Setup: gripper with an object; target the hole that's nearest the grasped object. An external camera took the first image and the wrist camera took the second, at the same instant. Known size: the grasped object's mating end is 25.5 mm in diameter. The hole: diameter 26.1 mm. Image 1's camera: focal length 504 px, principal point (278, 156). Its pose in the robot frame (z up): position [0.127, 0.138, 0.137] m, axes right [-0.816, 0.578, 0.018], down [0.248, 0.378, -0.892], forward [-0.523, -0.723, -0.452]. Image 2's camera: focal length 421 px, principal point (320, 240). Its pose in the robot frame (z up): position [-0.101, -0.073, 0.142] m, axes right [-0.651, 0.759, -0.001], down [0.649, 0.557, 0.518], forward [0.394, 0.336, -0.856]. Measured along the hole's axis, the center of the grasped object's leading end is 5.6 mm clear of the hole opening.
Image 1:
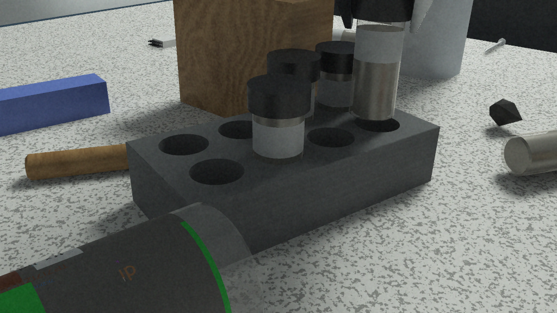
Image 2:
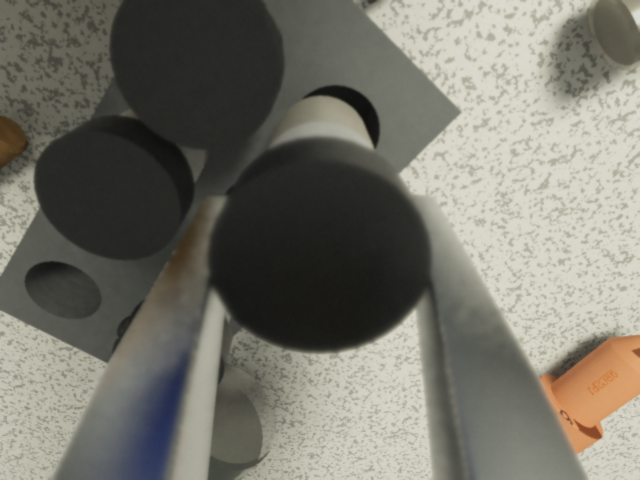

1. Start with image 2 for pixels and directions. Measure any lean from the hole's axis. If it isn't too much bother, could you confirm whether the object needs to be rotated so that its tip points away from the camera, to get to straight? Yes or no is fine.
No
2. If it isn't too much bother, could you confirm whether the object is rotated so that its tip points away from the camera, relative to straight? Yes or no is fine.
Yes
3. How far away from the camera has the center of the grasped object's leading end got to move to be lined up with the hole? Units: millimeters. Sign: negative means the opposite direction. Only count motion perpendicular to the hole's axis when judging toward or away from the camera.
-1.2
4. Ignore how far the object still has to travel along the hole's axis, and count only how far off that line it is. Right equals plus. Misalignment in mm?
-3.9 mm
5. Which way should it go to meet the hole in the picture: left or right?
Right
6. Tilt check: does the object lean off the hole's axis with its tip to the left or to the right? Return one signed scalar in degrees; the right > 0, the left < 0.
0
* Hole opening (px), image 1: (377, 123)
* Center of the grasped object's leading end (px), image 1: (371, 114)
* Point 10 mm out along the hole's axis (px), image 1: (378, 107)
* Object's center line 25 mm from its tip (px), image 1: (375, 71)
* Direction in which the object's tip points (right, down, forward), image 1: [-0.03, 0.92, 0.39]
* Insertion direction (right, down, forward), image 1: [-0.02, 0.89, 0.45]
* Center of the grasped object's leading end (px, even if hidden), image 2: (320, 143)
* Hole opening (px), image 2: (334, 132)
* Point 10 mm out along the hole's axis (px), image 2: (335, 144)
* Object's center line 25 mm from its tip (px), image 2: (320, 173)
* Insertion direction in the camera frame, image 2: [0.00, -0.52, 0.86]
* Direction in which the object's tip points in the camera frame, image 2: [0.00, -0.46, 0.89]
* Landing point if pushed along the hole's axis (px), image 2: (320, 137)
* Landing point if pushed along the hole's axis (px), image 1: (370, 123)
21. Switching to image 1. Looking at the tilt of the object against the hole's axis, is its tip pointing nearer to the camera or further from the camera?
Nearer
